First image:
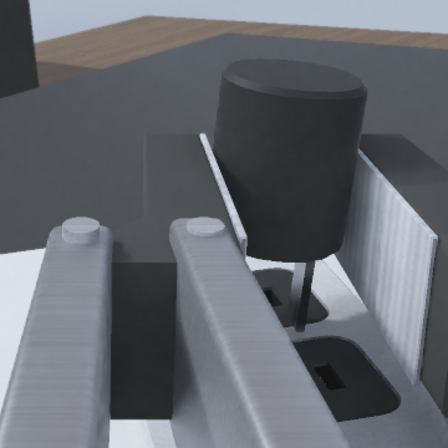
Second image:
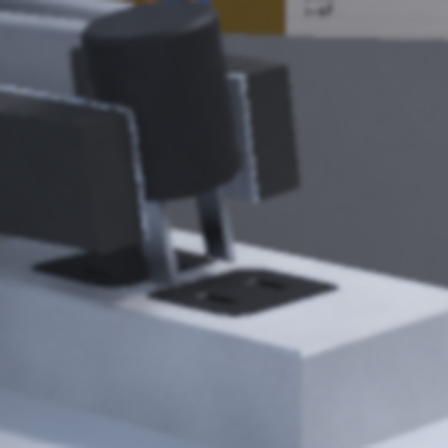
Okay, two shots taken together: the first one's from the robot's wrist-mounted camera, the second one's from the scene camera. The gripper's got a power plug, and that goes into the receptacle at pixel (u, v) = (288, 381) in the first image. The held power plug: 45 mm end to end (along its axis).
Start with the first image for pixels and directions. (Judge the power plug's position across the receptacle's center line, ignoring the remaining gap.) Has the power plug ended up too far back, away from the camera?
Yes

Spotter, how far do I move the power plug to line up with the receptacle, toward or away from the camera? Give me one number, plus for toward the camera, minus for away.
+16 mm

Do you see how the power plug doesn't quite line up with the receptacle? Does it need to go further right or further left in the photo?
It needs to go further right.

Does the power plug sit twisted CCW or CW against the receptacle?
It sits twisted 7° CW.

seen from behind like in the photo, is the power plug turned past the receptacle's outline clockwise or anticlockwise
clockwise

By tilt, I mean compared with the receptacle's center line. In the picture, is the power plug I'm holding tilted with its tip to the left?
Yes

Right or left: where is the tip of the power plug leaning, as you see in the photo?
left

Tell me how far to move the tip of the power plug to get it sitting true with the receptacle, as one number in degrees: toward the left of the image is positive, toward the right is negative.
-10°
